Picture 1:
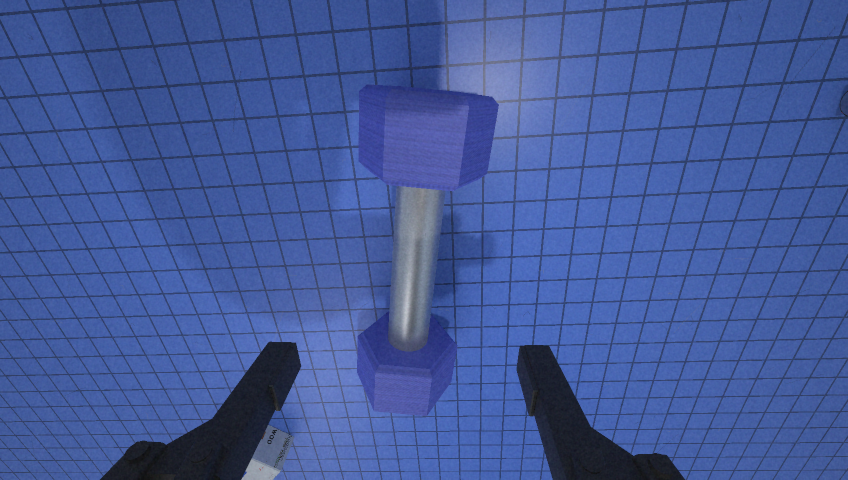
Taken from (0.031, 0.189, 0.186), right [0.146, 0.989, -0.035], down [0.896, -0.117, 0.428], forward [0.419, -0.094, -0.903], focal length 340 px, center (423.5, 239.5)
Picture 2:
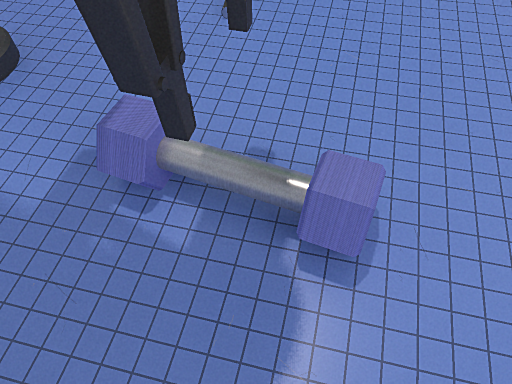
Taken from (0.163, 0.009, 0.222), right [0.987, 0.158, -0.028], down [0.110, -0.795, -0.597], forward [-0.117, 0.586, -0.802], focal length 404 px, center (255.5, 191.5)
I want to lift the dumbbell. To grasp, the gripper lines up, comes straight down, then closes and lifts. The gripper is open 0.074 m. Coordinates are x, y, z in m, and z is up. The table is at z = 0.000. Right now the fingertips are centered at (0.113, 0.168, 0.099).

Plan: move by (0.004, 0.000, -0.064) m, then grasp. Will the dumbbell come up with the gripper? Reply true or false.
false
